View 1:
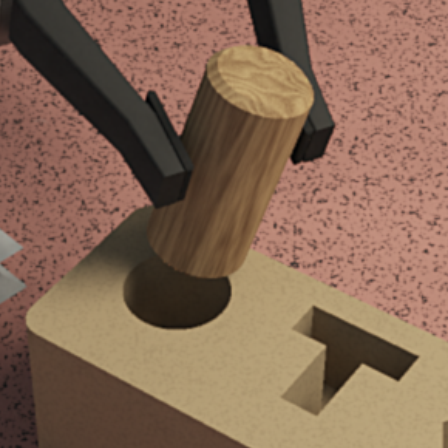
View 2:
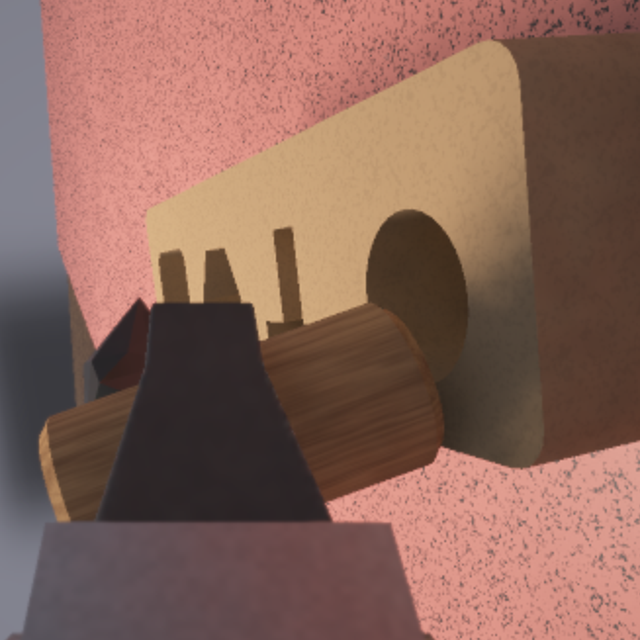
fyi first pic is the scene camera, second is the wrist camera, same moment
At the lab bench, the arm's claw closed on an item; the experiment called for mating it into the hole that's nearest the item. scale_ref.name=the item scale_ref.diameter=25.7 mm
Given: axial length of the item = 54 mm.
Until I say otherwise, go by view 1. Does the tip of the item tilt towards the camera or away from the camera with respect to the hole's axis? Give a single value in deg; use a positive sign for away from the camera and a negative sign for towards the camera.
-3
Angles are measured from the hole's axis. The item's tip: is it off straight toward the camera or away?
Toward, by 3°.
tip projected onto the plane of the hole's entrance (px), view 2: [430, 375]
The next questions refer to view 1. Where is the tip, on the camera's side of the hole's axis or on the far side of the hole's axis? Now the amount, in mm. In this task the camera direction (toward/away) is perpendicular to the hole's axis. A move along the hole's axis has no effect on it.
far side, 11 mm
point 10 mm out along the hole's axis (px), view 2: [353, 307]
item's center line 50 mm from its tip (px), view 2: [92, 493]
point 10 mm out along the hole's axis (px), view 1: [176, 261]
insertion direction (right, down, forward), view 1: [0.04, 0.67, 0.74]
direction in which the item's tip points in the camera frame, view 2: [0.94, -0.34, 0.03]
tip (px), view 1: [194, 247]
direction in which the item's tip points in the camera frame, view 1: [-0.26, 0.68, 0.69]
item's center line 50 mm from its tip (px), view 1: [257, 88]
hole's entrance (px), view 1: [177, 290]
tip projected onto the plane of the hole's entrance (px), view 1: [194, 258]
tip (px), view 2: [408, 379]
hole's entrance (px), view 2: [411, 298]
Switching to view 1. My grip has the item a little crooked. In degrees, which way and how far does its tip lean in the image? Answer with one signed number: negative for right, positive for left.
17°
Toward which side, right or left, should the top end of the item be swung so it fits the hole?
left
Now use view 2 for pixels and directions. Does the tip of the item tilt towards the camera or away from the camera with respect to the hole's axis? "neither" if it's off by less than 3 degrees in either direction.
towards
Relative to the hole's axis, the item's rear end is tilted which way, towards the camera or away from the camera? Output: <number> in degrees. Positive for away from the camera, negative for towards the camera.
+14
